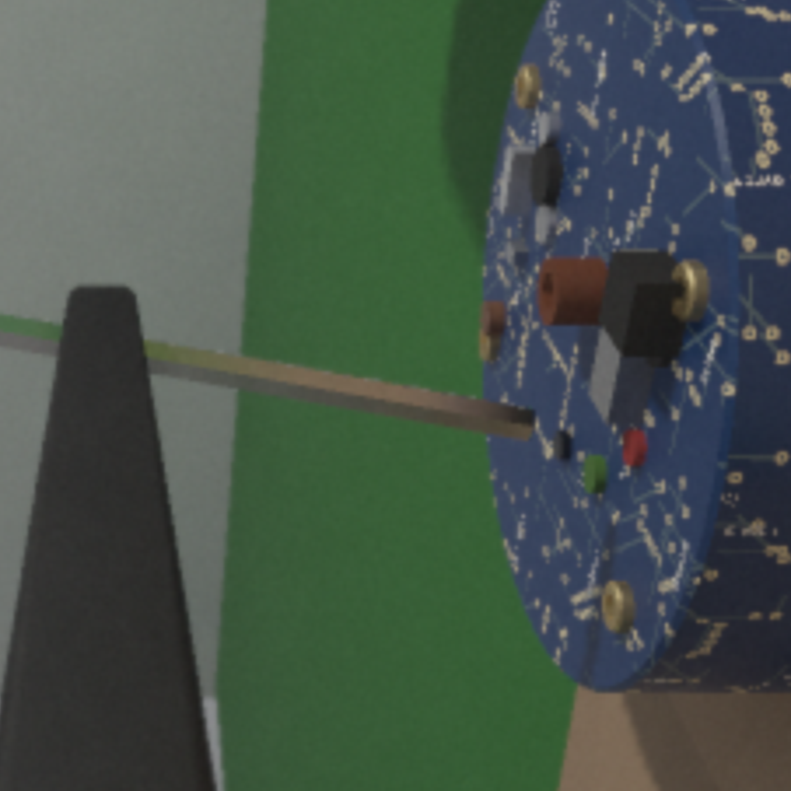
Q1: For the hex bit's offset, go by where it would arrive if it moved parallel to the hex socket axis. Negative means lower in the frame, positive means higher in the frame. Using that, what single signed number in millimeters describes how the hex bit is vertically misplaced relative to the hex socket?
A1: -14 mm

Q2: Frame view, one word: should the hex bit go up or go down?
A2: up

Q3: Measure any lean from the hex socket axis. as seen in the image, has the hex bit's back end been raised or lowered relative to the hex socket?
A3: it's been raised.

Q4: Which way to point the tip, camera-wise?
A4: Toward the camera.

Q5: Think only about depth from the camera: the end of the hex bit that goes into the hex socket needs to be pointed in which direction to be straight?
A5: Toward the camera

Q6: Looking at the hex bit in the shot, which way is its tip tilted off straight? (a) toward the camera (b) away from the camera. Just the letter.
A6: b

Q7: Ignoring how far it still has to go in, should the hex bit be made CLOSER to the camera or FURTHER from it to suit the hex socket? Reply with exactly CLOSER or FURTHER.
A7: FURTHER

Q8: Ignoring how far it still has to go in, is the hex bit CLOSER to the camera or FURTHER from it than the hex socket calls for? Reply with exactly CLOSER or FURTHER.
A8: CLOSER

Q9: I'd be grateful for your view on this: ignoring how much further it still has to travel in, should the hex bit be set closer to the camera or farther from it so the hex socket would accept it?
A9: farther
